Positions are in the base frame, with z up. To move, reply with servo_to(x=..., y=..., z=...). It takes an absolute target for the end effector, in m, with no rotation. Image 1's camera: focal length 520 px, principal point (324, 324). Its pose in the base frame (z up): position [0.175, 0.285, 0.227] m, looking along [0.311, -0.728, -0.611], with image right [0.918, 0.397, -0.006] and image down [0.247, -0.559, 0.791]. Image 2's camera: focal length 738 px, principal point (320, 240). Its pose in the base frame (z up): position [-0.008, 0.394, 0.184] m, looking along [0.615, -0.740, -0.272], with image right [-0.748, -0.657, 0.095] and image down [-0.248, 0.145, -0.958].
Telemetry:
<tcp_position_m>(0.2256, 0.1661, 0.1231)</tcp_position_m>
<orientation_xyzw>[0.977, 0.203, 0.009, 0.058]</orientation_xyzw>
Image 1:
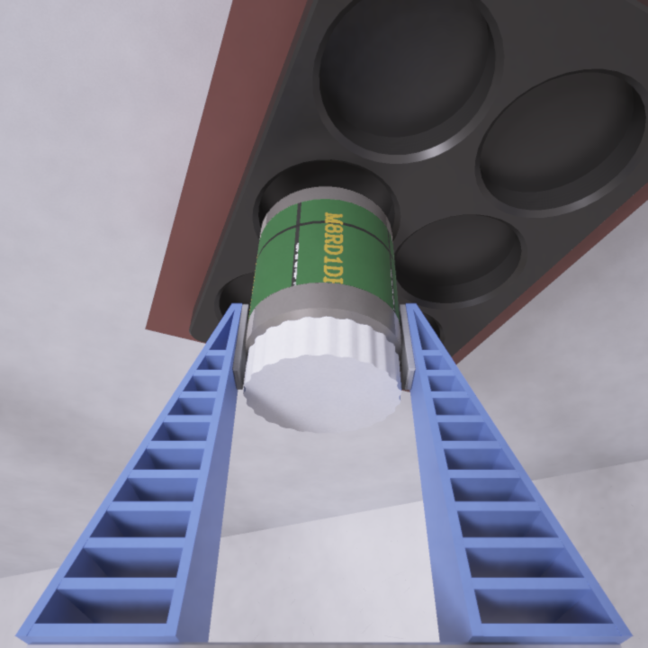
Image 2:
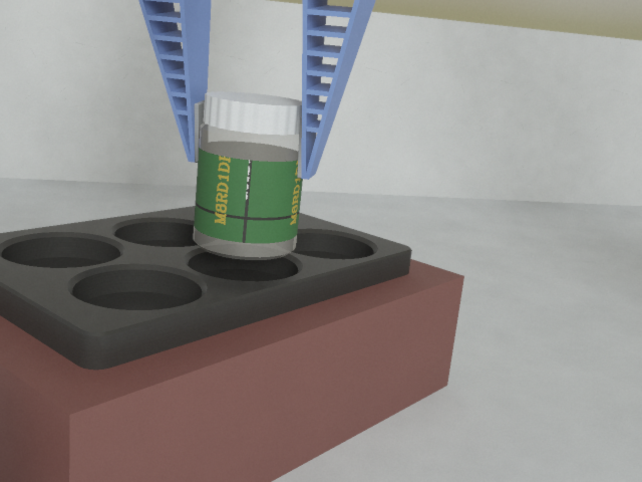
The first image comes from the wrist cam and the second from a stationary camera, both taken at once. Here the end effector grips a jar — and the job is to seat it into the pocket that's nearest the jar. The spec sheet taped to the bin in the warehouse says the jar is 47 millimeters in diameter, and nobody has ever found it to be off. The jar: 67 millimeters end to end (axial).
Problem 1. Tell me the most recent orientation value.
[0.977, 0.203, 0.009, 0.058]

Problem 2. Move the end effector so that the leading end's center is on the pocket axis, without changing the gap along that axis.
servo_to(x=0.2259, y=0.1655, z=0.1231)
